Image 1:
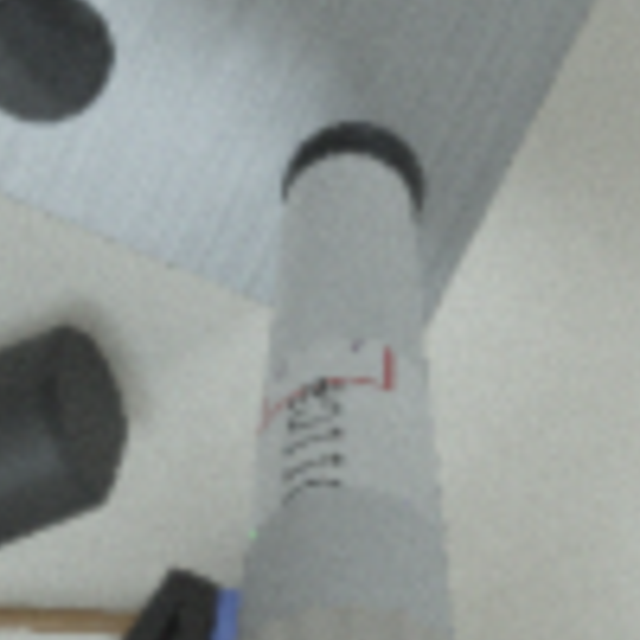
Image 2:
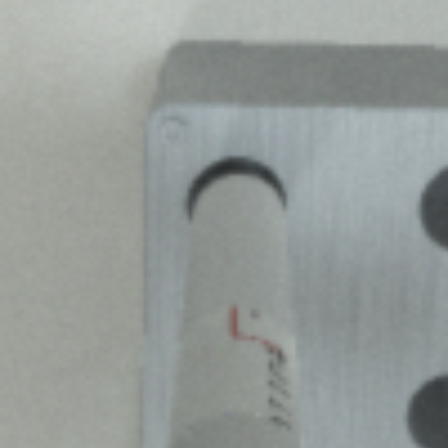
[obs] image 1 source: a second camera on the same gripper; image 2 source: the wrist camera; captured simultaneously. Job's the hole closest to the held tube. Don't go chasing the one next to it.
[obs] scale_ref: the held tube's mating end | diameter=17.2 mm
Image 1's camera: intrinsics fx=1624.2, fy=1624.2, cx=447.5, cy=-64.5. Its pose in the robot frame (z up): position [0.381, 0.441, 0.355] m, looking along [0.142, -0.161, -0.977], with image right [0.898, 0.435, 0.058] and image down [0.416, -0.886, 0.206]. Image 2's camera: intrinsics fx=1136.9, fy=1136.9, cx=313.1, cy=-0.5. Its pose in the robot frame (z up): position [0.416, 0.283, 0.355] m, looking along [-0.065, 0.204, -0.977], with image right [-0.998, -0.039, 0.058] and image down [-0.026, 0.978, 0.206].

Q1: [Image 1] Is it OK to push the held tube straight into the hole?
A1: Yes. It's lined up and straight, so push it straight in.
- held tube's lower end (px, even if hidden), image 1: (348, 213)
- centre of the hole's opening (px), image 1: (353, 190)
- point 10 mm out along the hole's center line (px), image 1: (353, 217)
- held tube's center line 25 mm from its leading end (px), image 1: (347, 294)
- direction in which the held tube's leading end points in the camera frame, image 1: [-0.06, -0.21, 0.98]
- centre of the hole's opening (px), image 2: (236, 204)
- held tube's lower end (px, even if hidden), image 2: (238, 215)
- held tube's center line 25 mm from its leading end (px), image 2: (238, 273)
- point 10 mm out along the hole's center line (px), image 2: (236, 224)
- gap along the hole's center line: 7.5 mm
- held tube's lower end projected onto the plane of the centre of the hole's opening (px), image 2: (239, 200)
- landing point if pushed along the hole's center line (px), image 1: (348, 193)
